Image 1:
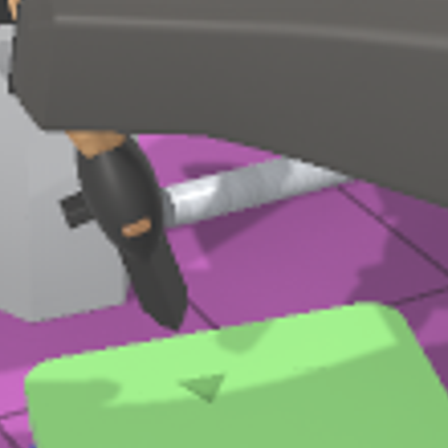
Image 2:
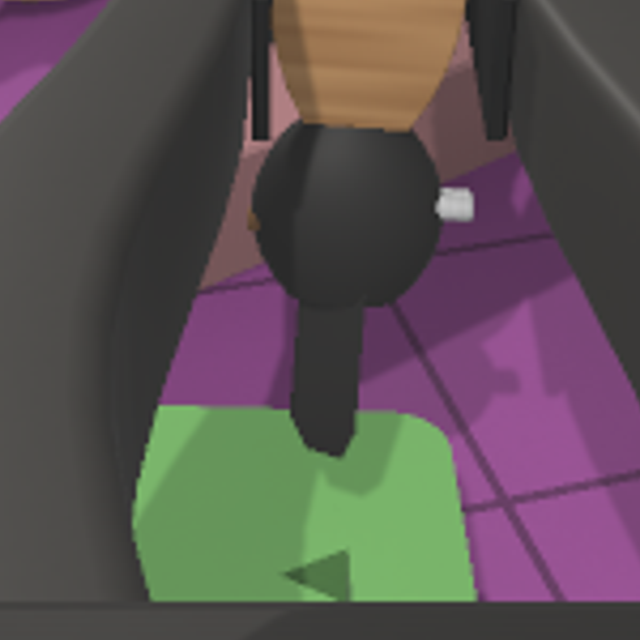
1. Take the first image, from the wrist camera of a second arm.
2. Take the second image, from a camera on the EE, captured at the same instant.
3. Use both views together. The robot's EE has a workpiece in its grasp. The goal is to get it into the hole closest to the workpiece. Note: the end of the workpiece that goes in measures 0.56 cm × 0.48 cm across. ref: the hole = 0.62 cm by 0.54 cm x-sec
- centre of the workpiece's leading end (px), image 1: [175, 325]
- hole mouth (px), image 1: [204, 385]
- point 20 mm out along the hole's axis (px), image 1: [192, 233]
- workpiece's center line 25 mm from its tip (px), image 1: [99, 135]
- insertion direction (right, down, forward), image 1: [0.08, 0.79, 0.60]
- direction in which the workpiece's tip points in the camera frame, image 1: [0.33, 0.75, 0.58]
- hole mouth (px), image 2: [326, 576]
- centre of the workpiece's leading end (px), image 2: [329, 450]
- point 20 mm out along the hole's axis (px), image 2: [339, 343]
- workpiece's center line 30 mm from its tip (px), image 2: [359, 55]
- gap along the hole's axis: 0.89 cm
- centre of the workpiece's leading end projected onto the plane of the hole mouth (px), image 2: [323, 550]
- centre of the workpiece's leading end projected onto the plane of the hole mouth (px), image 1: [180, 390]
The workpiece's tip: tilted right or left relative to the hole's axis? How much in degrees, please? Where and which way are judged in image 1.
right, 14 degrees
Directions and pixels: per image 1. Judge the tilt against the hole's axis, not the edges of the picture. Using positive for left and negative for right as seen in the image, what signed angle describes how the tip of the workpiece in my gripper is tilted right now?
-14°
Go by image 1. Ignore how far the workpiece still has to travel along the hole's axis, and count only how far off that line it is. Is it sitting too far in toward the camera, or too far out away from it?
Too far in toward the camera
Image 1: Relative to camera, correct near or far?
Far
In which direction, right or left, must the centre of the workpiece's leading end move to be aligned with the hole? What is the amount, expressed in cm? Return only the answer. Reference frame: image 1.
right, 0.27 cm
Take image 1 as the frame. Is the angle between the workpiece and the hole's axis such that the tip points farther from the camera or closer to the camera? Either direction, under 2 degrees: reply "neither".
neither
